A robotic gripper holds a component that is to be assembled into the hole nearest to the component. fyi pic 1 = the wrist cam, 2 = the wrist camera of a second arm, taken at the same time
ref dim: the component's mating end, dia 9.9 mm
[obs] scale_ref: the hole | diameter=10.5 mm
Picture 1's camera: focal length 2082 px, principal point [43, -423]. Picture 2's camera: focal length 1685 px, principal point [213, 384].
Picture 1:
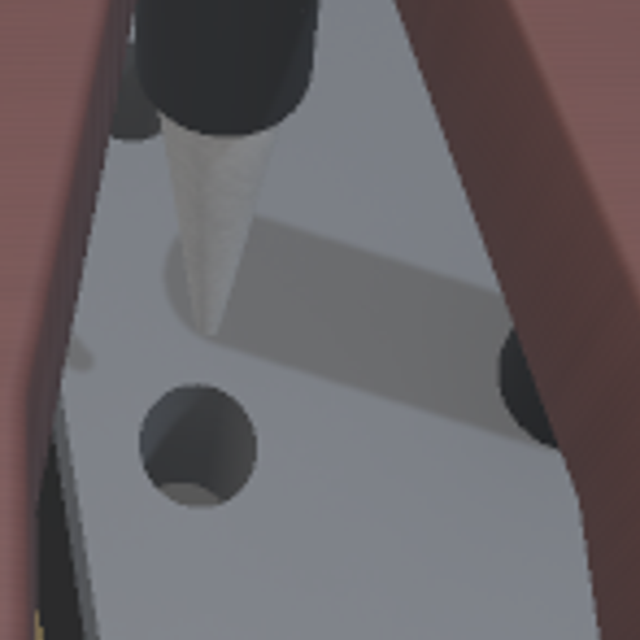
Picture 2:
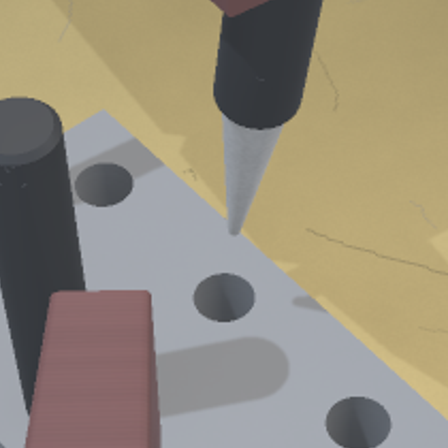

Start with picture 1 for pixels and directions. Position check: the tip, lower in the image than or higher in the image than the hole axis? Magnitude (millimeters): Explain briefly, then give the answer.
Tip at [207, 324], hole at [198, 445]
Gap along the axis ≈ 21.5 mm
Pushed straight in, it lands at [196, 397]
Its miss has a component of 47.4 px up in the image
Scale that way ≈ 11.69 px/mm
Offset = 47.4 / 11.69 = 4.1 mm
Answer: 4.1 mm higher
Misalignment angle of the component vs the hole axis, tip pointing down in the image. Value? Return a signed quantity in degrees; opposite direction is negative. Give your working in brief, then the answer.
Tip at [207, 324]
30 mm back along its center line: [220, 116]
If it were straight, that would be at [227, 192]
The difference has a component of 79.6 px up in the image
At about 13.64 px/mm, that's 79.6 / 13.64 = 5.8 mm
Its top leans asin(5.8 / 30) = 11° that way, so its tip points down in the image
Answer: 11
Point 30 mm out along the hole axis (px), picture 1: [215, 343]
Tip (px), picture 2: [234, 230]
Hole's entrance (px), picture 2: [224, 297]
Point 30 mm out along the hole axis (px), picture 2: [219, 177]
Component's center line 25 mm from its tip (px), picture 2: [249, 140]
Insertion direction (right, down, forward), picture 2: [0.03, 0.58, 0.82]
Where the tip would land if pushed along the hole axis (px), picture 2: [236, 313]
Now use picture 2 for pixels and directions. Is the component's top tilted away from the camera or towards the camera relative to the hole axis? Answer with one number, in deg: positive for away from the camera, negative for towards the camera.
-10
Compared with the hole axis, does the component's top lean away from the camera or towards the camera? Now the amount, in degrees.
10° towards
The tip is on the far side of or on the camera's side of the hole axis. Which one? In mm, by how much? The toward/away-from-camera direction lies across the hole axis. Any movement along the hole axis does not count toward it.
3.5 mm to the camera's side
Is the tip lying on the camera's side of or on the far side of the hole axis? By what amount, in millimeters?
3.5 mm to the camera's side
